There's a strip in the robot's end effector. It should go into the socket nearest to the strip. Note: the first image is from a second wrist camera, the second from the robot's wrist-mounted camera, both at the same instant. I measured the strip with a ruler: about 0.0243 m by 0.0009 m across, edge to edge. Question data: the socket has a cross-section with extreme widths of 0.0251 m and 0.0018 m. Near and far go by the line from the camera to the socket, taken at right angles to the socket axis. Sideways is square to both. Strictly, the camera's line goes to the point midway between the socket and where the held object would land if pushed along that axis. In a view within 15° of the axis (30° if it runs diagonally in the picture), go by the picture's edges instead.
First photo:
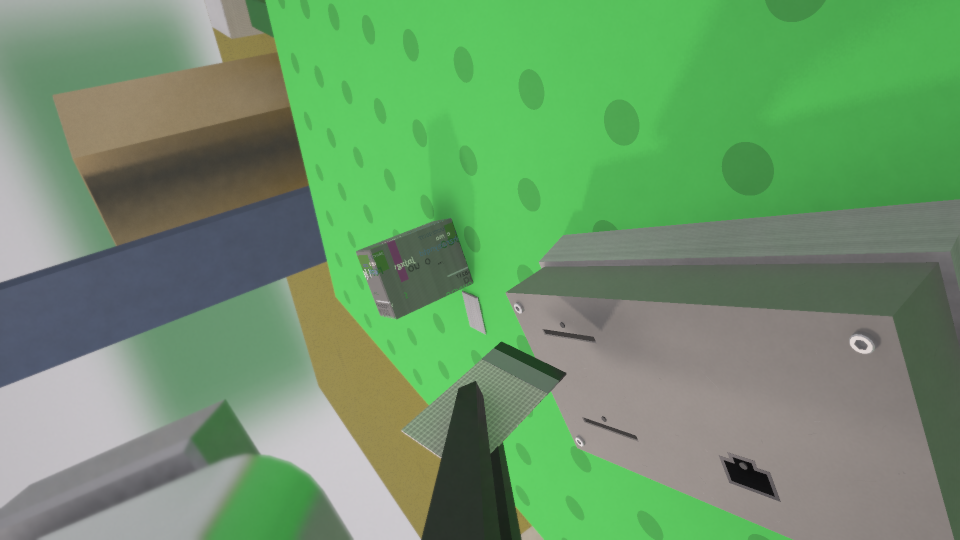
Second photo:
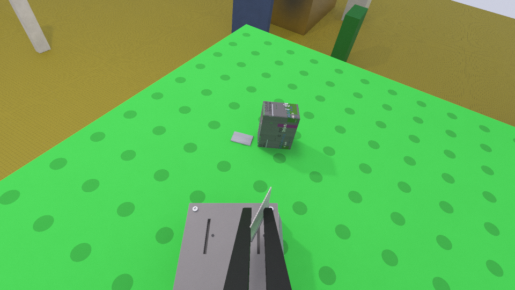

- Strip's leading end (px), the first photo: (532,357)
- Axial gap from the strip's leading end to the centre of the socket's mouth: 14.1 mm
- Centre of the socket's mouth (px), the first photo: (567,335)
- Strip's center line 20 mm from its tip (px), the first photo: (492,396)
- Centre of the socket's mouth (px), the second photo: (258,235)
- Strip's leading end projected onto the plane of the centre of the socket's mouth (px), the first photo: (564,333)
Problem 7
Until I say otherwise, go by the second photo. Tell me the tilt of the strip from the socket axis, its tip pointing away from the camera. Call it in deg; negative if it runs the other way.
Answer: 12.5
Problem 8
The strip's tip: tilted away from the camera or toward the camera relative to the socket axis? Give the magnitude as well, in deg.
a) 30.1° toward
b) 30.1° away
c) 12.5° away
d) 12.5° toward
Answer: c
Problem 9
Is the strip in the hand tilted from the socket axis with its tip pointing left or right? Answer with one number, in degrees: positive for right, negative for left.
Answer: -0.5
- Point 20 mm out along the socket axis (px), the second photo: (258,223)
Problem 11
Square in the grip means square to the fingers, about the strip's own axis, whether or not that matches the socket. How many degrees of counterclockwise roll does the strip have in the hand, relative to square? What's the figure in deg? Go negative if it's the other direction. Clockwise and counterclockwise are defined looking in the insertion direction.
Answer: -27.4
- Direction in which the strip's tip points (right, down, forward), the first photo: [0.64, -0.46, 0.62]
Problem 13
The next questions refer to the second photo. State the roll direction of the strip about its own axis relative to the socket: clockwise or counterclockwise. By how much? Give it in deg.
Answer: Clockwise, 27.4°
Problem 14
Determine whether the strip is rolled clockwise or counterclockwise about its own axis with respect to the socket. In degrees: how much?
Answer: Clockwise, 27.4°
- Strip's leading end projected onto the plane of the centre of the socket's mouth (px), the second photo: (259,233)
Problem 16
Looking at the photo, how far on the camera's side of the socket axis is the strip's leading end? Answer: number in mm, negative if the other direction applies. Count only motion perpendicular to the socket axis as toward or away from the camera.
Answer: -1.3
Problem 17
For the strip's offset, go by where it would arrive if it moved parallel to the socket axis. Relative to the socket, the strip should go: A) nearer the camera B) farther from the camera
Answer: A
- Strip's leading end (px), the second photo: (259,225)
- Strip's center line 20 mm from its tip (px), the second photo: (260,217)
